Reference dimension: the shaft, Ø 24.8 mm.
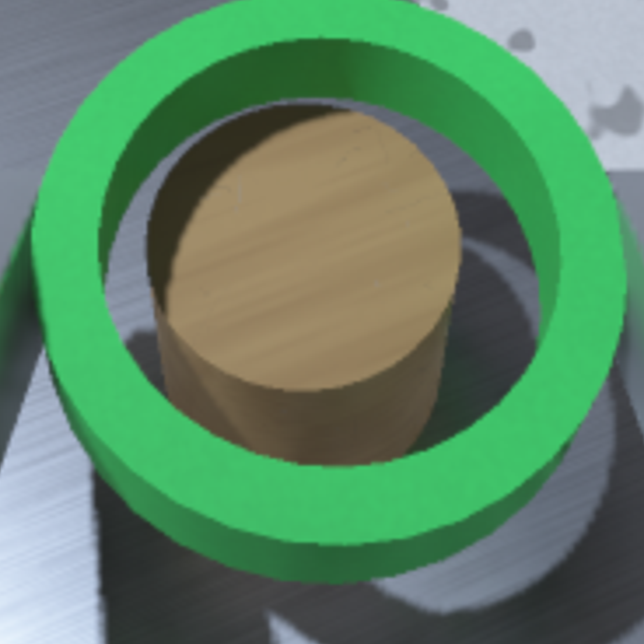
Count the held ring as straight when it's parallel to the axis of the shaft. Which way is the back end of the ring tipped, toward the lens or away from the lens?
Toward the lens
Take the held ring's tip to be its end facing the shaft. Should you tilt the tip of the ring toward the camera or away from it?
toward
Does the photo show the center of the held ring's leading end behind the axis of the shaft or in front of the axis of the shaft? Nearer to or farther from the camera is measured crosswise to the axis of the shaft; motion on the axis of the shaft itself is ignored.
In front
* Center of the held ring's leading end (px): [324, 284]
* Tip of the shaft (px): [303, 236]
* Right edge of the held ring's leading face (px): [599, 294]
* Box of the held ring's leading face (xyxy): [44, 51, 599, 584]
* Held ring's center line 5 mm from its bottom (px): [327, 254]
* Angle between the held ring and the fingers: 53°
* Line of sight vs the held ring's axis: 25°
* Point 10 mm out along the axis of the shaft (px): [303, 169]
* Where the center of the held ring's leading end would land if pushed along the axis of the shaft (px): [323, 292]
